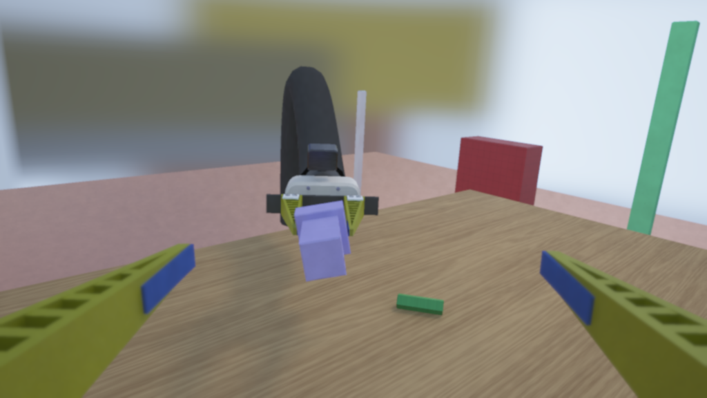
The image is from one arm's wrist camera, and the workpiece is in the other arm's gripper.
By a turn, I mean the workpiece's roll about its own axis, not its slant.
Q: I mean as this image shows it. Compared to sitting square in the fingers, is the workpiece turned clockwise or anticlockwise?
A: Anticlockwise
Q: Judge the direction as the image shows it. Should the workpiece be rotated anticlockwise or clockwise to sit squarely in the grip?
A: Clockwise
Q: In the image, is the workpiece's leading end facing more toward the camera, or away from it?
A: Toward
